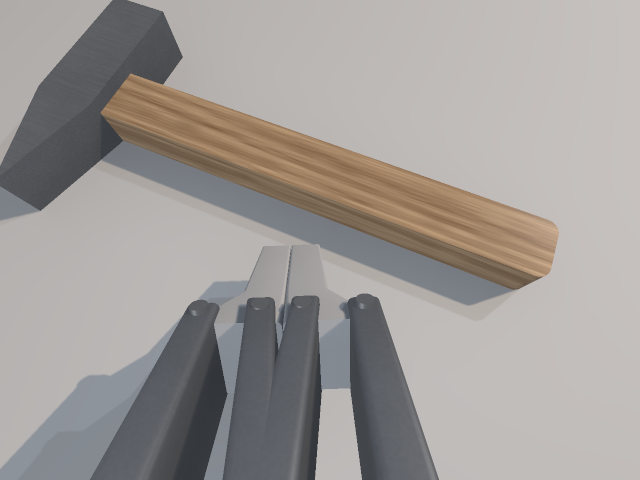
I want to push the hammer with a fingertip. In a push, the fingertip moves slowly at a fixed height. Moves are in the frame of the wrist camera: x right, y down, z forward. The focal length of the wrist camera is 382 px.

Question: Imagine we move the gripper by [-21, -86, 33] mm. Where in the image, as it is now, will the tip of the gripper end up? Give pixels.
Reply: [251, 70]

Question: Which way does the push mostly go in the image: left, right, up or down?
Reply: up

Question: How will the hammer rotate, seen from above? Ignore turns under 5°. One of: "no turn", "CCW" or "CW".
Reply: CCW
